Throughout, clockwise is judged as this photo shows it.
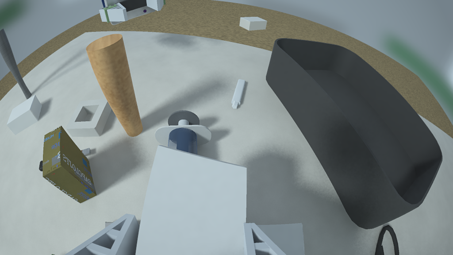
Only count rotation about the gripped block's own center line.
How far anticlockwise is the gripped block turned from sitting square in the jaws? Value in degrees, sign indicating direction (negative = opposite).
-23
